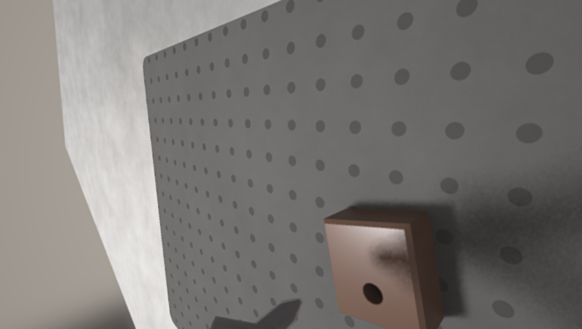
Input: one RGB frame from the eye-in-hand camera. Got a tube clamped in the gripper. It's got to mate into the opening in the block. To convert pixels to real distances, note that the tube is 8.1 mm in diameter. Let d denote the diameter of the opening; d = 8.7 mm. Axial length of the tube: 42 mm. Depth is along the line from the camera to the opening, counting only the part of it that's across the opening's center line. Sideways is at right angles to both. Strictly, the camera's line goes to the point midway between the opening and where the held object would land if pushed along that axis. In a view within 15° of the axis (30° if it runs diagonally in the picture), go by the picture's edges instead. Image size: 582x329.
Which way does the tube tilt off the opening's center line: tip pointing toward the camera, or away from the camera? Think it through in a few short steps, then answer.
Tip at (300, 300)
10 mm back along its center line: (282, 316)
If it were straight, that would be at (280, 315)
The difference has a component of 1.2 px toward the camera
At about 1.7 px/mm, that's 1.2 / 1.7 = 0.7 mm
Its tail end leans asin(0.7 / 10) = 4° that way, so its tip points away from the camera
Answer: away

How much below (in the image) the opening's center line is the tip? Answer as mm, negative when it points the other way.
-13.9

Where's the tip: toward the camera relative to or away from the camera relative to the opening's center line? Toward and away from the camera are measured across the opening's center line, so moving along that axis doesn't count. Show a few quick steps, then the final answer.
Tip at (300, 300), opening at (372, 293)
Gap along the axis ≈ 29.7 mm
Pushed straight in, it lands at (347, 267)
Its miss has a component of 3.7 px away from the camera
Scale that way ≈ 1.74 px/mm
Offset = 3.7 / 1.74 = 2.1 mm
Answer: away

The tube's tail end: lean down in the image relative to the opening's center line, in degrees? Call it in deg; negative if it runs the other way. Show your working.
Tip at (300, 300)
10 mm back along its center line: (282, 316)
If it were straight, that would be at (280, 315)
The difference has a component of 2.6 px down in the image
At about 3.28 px/mm, that's 2.6 / 3.28 = 0.8 mm
Its tail end leans asin(0.8 / 10) = 5° that way, so its tip points up in the image
Answer: 5
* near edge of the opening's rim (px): (379, 289)
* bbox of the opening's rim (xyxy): [362, 283, 382, 304]
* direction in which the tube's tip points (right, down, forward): [0.62, -0.15, 0.77]
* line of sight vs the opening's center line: 43°
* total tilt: 6°
